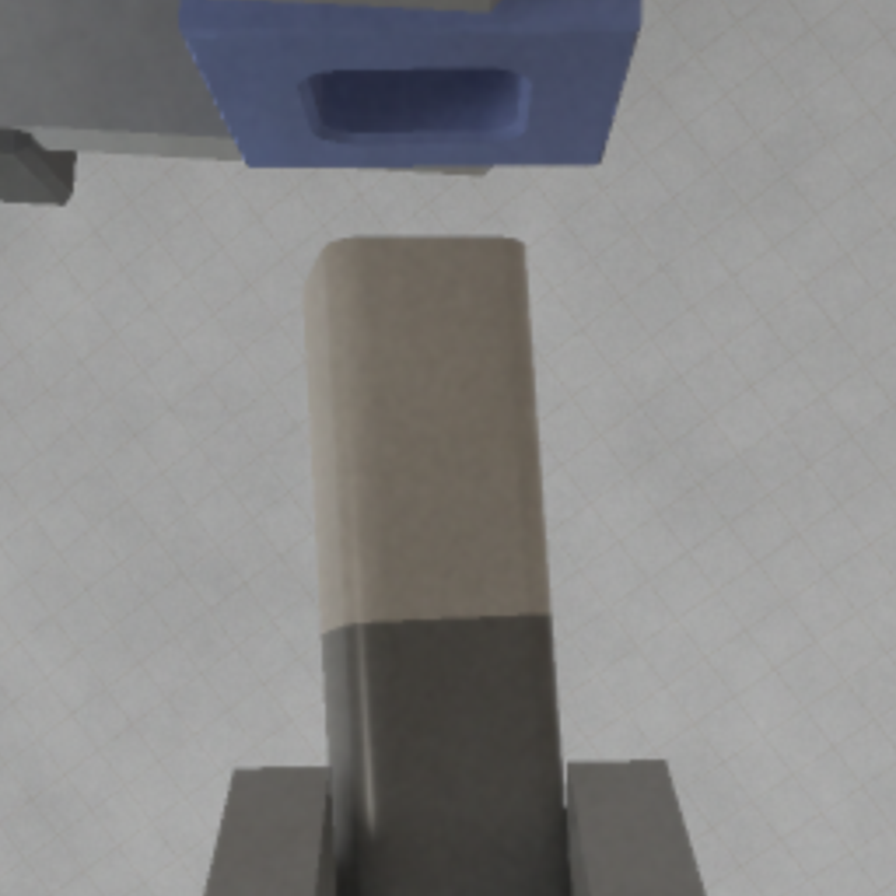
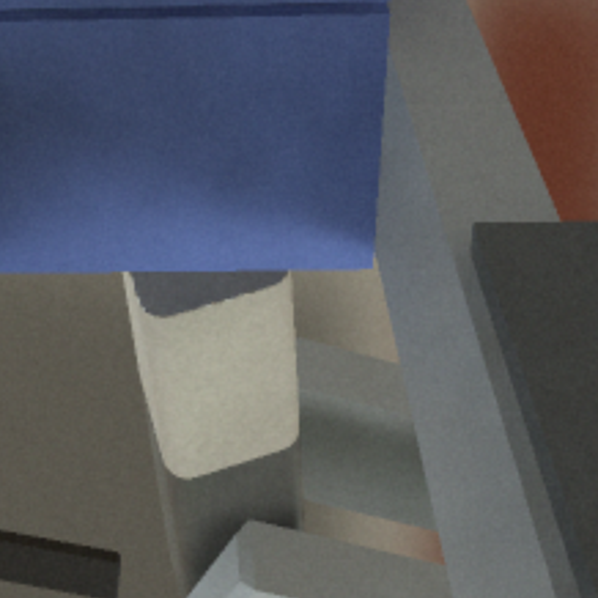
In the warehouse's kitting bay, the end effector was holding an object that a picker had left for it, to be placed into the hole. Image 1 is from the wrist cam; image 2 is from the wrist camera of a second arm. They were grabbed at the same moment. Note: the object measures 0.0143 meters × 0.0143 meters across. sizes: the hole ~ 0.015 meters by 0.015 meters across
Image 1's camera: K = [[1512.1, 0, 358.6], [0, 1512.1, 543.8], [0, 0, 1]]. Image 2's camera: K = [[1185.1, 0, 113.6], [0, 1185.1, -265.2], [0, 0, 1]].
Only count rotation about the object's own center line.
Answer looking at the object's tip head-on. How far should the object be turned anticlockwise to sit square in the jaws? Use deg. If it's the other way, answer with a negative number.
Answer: -13.8
